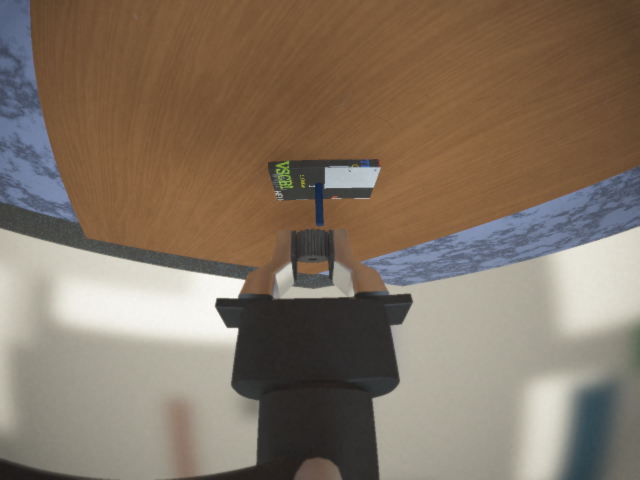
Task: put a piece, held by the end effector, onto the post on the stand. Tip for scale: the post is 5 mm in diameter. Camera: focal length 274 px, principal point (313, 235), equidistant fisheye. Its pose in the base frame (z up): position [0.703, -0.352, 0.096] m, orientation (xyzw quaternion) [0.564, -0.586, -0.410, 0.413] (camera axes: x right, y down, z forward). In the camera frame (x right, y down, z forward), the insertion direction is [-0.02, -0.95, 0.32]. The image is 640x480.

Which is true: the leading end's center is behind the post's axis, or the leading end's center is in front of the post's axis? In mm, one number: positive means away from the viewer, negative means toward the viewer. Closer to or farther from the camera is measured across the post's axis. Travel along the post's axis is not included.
-3.7
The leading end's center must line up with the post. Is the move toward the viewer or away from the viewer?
Away
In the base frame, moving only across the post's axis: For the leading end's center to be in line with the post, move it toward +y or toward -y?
-y
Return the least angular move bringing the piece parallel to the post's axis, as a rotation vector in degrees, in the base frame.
[0, 0, 0]
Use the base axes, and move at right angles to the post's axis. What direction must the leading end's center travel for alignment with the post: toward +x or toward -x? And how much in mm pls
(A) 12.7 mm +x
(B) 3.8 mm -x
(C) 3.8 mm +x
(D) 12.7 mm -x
B
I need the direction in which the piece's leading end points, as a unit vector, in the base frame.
[0.00, 0.00, -1.00]
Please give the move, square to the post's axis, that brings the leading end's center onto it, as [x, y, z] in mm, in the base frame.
[-3.8, -4.8, 0.0]
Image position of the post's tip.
(319, 224)
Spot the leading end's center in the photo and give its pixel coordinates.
(312, 234)
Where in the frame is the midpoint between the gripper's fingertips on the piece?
(312, 243)
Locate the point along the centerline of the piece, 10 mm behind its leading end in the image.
(312, 250)
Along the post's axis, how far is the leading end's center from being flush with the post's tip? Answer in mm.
7.2 mm
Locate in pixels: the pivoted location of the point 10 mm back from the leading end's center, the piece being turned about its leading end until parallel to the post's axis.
(312, 250)
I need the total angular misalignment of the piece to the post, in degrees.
0.2
